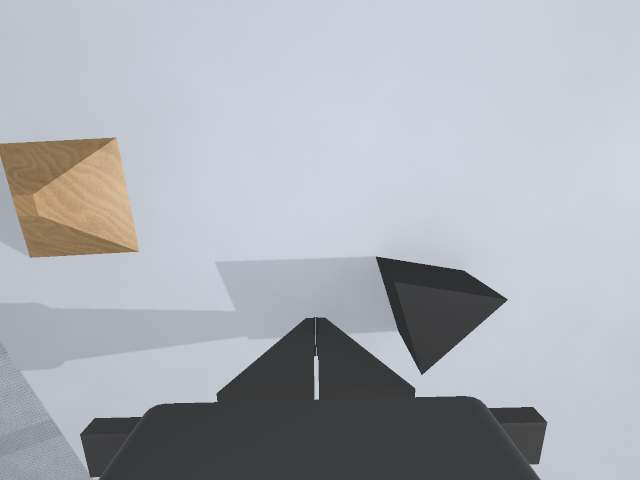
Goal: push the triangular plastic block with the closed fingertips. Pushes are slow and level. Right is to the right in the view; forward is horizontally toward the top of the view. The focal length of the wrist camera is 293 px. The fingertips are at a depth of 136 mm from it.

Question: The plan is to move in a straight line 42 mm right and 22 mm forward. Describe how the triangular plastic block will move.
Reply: It slides, and turns clockwise by about 20° (seen from above).
